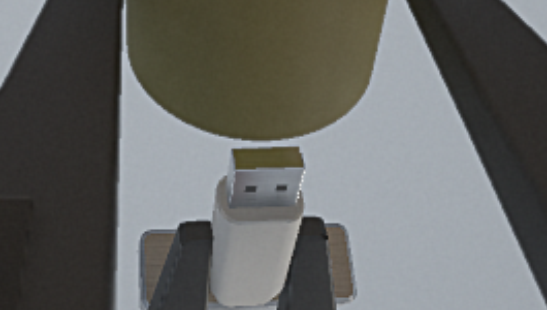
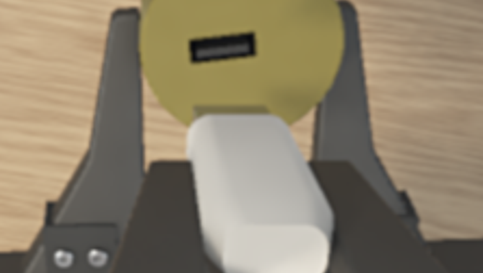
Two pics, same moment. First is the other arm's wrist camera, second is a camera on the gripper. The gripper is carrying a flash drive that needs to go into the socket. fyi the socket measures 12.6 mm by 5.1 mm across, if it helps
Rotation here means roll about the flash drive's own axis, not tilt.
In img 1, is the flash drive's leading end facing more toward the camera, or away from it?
Toward
